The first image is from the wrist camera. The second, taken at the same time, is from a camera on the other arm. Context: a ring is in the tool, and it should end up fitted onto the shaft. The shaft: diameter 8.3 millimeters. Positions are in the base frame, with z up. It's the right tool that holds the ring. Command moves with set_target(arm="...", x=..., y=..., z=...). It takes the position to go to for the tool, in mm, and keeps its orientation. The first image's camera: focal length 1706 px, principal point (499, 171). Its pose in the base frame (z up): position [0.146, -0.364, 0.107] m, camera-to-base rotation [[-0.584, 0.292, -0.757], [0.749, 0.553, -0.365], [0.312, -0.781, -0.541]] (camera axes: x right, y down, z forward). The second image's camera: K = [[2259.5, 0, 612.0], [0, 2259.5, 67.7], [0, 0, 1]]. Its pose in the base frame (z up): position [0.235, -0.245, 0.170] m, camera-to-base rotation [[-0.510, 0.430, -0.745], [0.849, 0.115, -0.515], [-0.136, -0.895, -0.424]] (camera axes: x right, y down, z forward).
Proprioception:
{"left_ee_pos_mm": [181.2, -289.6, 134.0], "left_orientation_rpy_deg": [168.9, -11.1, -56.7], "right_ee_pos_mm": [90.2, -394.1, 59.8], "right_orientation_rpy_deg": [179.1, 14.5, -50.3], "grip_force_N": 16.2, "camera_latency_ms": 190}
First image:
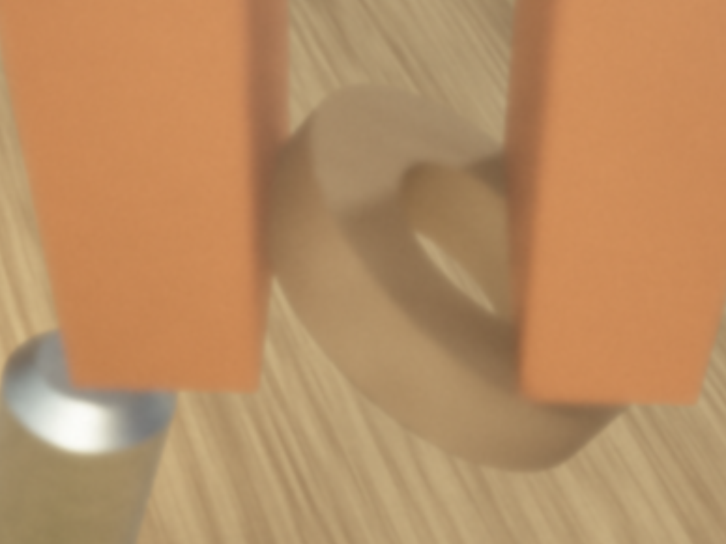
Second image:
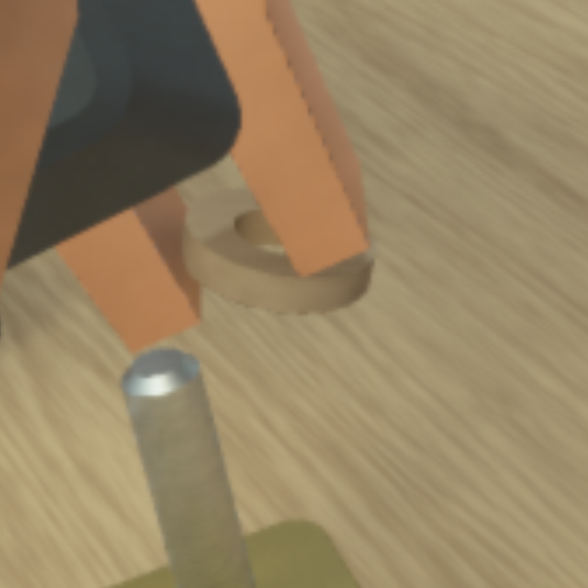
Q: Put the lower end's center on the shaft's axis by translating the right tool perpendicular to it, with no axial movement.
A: set_target(arm="right", x=99.4, y=-404.6, z=59.8)

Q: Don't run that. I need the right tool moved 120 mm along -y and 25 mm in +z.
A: set_target(arm="right", x=90.2, y=-514.1, z=84.8)
